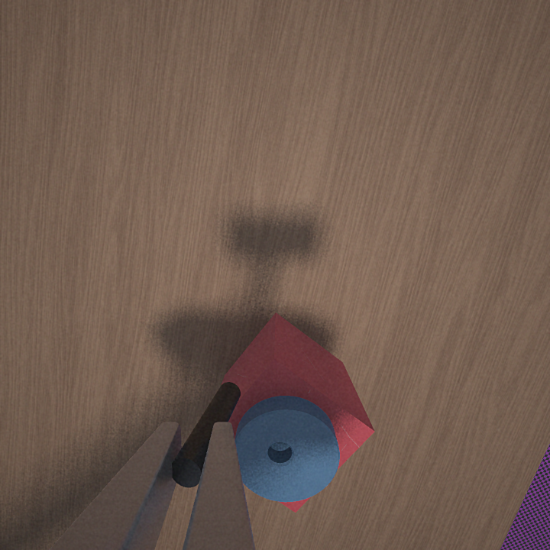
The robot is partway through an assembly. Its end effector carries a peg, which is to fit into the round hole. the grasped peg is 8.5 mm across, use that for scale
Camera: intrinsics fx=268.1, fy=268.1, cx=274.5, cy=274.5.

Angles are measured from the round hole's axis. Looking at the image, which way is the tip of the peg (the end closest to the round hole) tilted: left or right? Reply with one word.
right
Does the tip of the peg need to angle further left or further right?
Further left
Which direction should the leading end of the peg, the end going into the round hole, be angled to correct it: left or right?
left
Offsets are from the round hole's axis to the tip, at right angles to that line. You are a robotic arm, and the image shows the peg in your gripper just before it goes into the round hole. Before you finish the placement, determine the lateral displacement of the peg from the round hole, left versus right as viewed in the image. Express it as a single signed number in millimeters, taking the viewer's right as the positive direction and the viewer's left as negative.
-23.2 mm
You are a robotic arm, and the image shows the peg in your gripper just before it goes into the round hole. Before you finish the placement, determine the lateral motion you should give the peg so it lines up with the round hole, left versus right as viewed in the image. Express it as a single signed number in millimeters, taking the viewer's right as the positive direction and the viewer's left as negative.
+23.2 mm
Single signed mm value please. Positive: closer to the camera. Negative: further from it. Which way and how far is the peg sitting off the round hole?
34.9
